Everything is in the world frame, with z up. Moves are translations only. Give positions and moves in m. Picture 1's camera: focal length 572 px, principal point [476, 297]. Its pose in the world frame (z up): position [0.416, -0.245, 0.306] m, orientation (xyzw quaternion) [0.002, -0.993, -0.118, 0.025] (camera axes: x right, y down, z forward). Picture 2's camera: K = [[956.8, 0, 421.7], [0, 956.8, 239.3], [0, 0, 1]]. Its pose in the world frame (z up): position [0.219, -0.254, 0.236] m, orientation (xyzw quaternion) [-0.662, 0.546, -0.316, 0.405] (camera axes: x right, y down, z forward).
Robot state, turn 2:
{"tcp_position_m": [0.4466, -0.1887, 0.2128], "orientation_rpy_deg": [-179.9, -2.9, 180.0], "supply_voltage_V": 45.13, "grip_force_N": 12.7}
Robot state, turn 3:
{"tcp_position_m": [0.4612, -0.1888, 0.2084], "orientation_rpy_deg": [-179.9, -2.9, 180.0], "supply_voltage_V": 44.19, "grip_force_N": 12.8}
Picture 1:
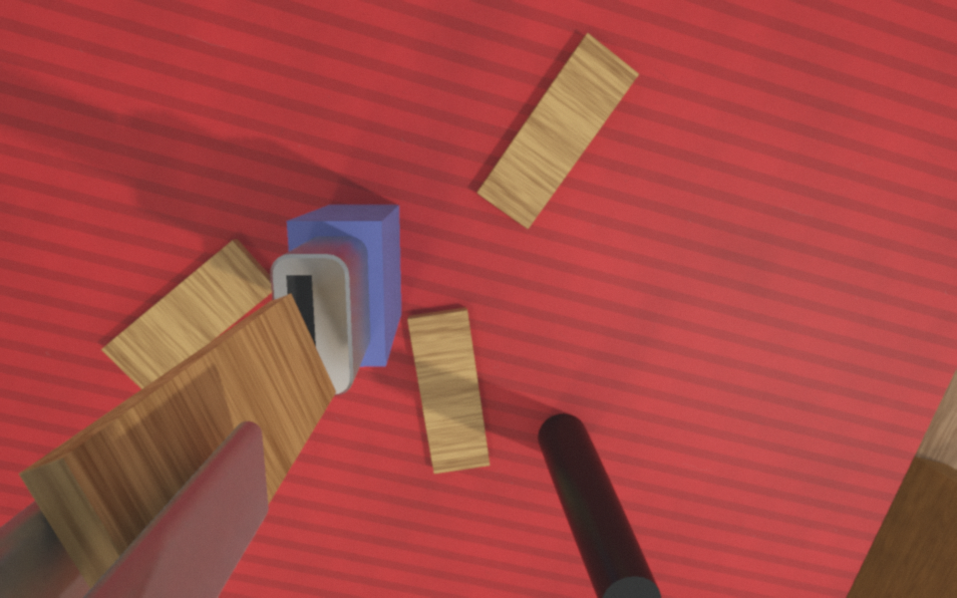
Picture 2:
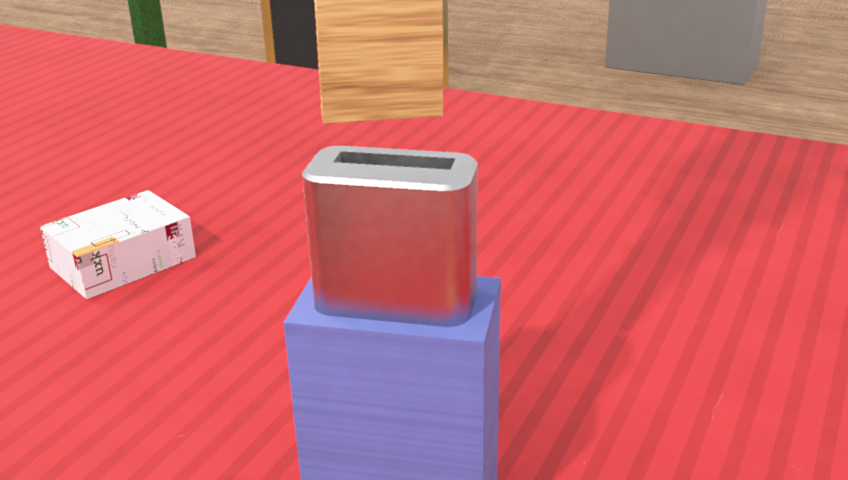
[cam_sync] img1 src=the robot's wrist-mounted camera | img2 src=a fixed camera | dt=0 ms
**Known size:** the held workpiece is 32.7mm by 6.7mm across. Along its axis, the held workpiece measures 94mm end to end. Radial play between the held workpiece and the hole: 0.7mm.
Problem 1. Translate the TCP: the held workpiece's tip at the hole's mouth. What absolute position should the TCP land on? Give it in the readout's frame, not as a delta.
[0.4652, -0.1907, 0.1938]
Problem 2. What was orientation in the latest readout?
[-179.9, -2.9, 180.0]
